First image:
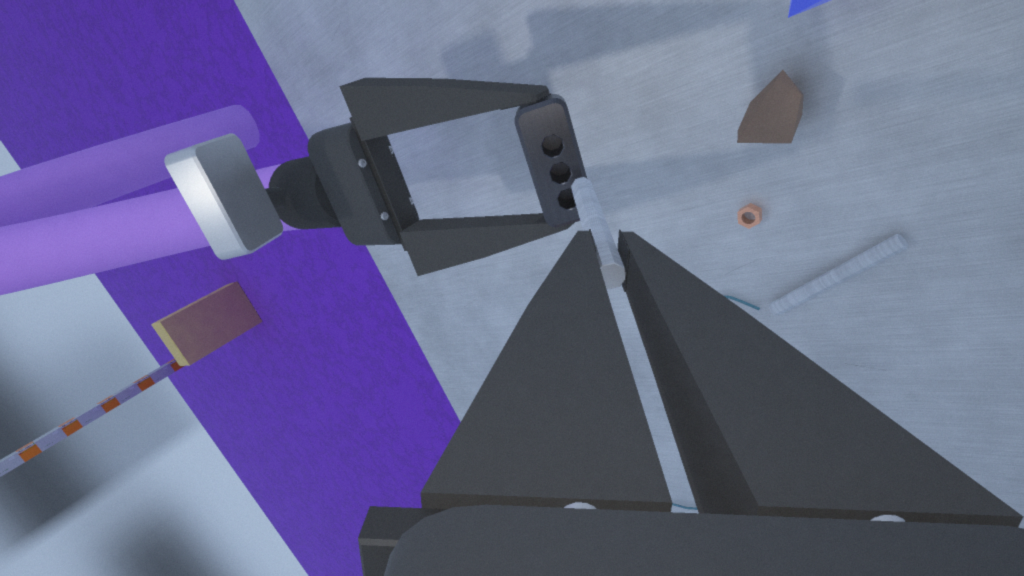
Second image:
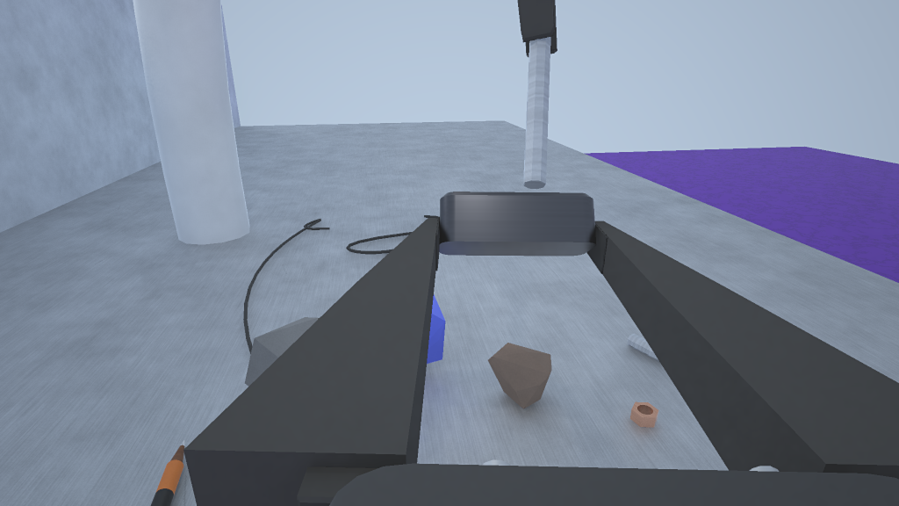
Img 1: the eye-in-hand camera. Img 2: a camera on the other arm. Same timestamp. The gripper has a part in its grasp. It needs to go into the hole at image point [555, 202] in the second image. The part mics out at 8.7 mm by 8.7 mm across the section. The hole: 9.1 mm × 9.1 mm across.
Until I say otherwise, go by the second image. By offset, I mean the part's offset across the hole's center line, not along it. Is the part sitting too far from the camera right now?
Yes

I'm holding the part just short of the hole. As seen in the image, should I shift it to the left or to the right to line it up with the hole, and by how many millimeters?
To the right, 7.9 mm

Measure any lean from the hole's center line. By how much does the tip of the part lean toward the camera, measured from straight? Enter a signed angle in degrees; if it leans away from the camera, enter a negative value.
2°

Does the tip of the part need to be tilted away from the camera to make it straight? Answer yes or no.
yes

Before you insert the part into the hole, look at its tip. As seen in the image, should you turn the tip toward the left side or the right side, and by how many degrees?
The right side, 4 degrees
